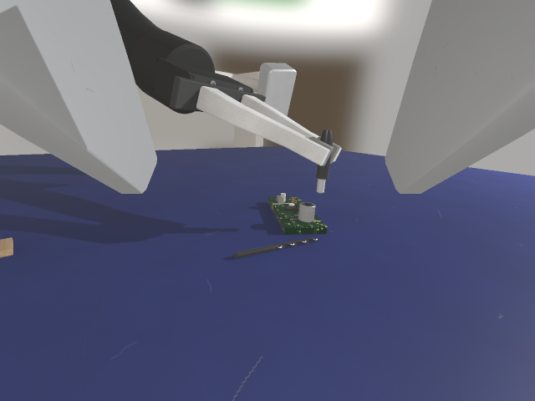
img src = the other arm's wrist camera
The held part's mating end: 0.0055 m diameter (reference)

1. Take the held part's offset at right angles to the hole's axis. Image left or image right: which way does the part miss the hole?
Image right
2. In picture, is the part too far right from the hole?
Yes
